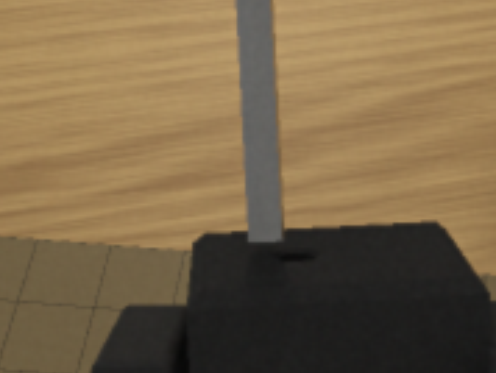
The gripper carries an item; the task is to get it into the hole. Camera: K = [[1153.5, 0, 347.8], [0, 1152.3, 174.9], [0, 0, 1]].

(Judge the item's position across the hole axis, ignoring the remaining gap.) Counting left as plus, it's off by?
4 mm
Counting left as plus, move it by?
-4 mm
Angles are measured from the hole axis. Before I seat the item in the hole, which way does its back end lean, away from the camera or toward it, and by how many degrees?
Away from the camera, by 7 degrees.
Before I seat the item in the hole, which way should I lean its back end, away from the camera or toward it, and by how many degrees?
Toward the camera, by 7 degrees.
